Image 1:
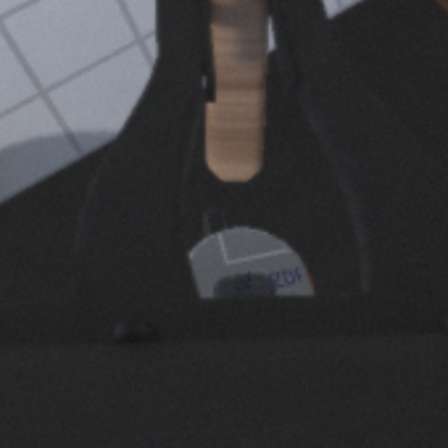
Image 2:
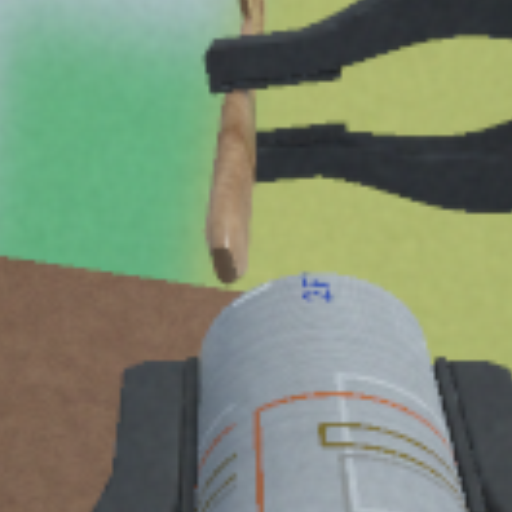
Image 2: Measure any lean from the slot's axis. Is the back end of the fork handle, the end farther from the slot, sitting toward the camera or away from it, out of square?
Away from it
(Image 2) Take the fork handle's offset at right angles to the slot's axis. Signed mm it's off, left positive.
11.7 mm
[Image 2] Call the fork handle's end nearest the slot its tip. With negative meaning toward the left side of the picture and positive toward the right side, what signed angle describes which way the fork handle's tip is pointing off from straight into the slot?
-4°
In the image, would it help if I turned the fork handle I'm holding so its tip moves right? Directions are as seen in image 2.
Yes
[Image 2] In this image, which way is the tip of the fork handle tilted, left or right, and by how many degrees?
Left, 4 degrees
